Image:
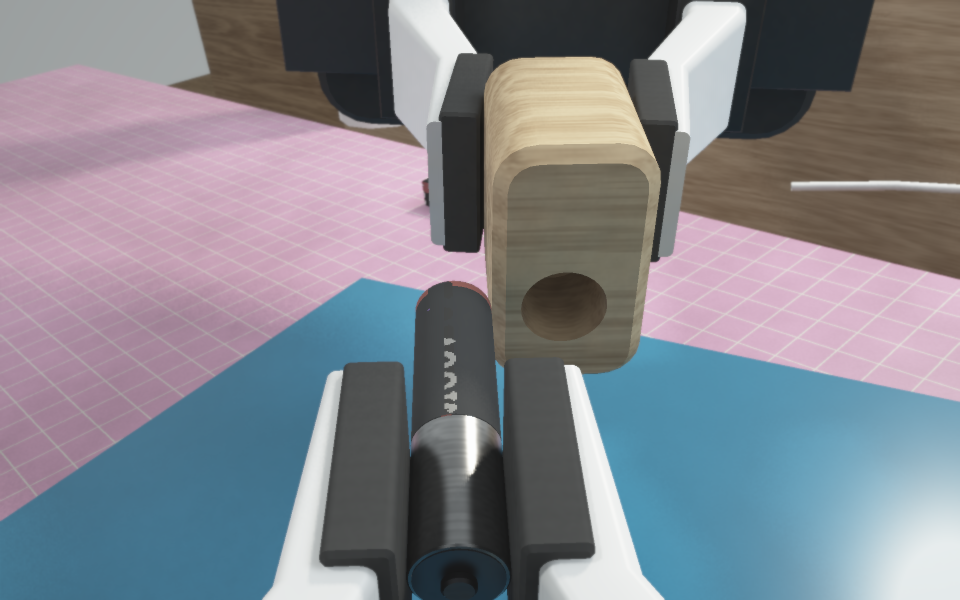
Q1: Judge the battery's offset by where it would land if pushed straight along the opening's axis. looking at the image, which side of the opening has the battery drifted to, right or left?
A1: left

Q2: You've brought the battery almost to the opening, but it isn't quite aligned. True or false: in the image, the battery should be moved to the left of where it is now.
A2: False

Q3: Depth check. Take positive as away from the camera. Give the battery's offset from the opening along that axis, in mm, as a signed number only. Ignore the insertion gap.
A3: -4

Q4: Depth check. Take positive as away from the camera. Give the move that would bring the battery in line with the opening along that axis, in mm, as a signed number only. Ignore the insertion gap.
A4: +4
